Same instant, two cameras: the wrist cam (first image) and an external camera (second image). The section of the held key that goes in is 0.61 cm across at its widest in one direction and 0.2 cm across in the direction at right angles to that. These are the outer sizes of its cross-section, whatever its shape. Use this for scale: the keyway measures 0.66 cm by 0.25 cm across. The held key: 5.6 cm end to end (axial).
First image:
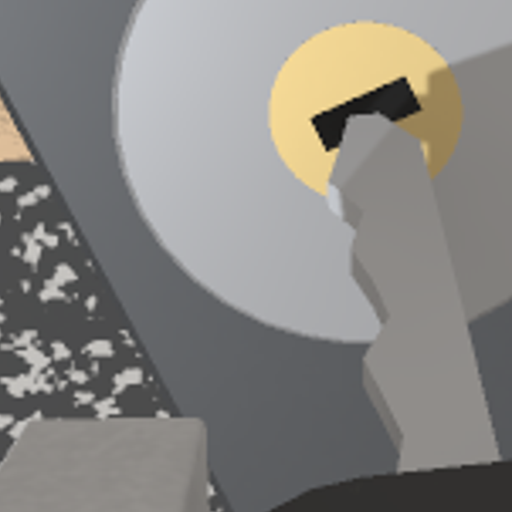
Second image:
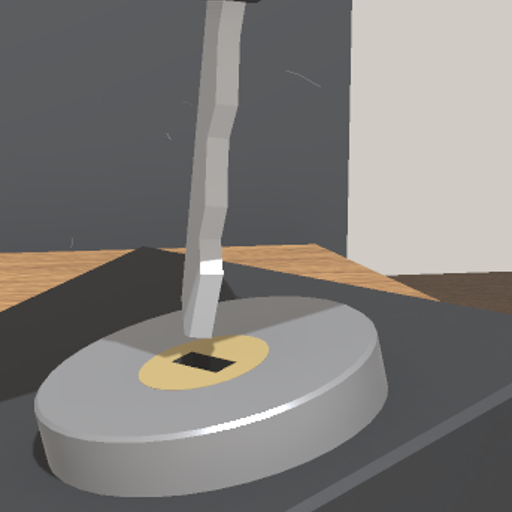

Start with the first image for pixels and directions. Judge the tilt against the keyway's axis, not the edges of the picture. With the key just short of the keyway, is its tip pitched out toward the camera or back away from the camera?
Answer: Out toward the camera

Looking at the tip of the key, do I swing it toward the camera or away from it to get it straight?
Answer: Away

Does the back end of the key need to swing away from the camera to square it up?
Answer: No

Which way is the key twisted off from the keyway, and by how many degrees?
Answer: Clockwise, 24°

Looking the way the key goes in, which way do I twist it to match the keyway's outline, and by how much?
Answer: Counterclockwise, 24°

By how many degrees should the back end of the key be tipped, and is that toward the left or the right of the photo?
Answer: 10°, toward the left.

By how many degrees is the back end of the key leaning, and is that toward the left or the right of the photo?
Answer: 10°, toward the right.

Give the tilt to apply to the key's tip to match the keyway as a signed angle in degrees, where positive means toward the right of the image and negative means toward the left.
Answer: +10°
